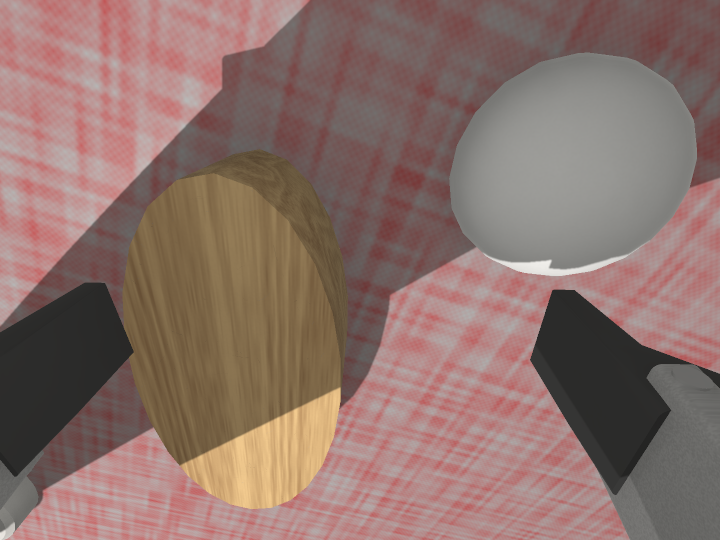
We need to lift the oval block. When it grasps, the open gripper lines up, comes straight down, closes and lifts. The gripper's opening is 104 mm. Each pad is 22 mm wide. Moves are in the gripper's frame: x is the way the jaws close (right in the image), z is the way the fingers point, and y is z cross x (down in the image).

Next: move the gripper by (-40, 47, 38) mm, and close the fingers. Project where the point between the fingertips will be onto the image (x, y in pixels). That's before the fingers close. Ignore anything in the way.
(248, 356)

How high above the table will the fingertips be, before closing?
18 mm

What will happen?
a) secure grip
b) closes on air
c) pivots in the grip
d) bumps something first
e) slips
a
